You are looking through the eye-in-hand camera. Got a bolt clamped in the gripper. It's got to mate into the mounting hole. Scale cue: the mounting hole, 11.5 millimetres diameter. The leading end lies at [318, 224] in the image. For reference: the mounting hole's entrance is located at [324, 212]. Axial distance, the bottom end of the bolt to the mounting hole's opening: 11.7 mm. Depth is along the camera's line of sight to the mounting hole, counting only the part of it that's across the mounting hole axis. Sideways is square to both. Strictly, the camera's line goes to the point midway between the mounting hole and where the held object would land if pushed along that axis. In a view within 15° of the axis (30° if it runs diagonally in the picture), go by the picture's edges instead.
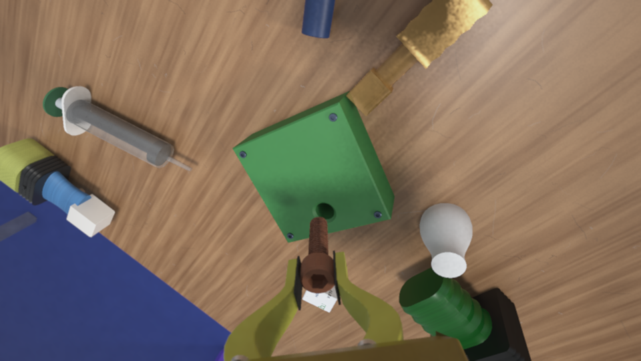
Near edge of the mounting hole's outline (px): [327, 205]
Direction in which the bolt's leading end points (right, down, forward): [0.00, -0.42, 0.91]
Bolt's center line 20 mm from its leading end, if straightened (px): [307, 246]
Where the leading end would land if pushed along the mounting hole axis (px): [324, 212]
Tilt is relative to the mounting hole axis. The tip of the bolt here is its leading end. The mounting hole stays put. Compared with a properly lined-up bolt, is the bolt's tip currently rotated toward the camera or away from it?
The tip is rotated 9° away from the camera.
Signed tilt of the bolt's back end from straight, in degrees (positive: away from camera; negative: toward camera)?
-9°
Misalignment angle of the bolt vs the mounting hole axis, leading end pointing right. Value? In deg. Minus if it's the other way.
-14
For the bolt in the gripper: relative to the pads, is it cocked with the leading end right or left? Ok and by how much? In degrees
0 degrees
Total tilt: 17 degrees
